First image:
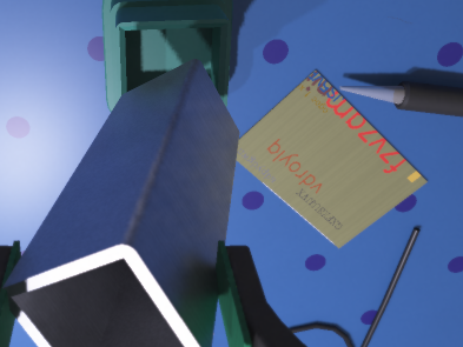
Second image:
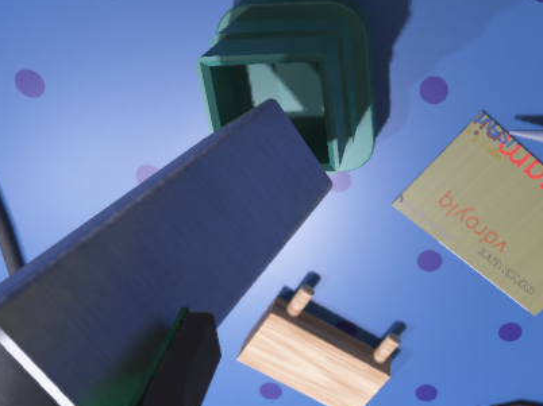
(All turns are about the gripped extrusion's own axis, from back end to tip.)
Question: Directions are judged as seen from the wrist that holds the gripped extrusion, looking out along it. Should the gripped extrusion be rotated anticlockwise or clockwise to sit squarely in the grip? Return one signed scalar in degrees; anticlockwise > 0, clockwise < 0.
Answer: -32
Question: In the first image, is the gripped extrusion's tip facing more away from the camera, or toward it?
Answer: Away
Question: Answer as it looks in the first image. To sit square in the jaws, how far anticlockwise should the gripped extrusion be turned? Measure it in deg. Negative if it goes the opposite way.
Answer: -32
